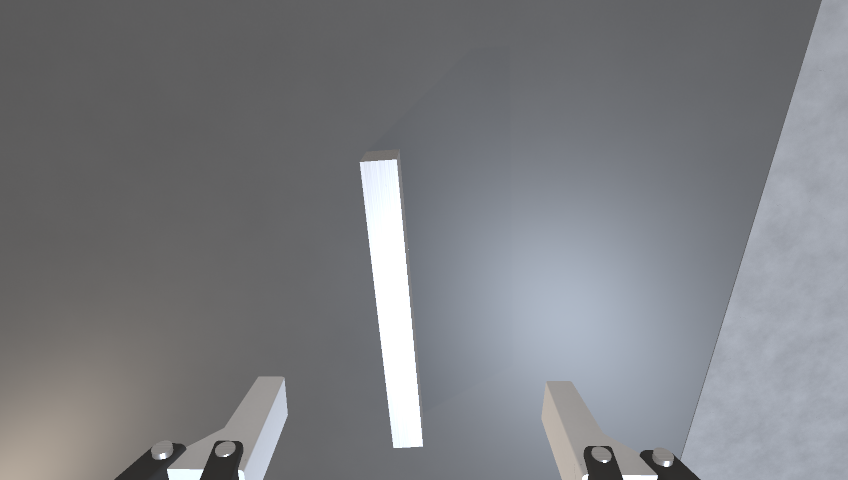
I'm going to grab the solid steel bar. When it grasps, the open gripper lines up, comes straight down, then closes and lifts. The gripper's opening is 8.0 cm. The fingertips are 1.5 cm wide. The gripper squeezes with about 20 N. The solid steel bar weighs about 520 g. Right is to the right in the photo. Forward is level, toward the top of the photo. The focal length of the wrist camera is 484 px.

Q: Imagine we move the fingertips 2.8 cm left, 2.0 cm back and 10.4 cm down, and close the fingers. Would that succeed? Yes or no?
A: Yes

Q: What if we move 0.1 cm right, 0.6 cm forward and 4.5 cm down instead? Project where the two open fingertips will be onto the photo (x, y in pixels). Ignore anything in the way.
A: [318, 309] and [520, 313]

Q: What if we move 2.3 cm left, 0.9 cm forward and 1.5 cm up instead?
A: [183, 405] and [475, 410]
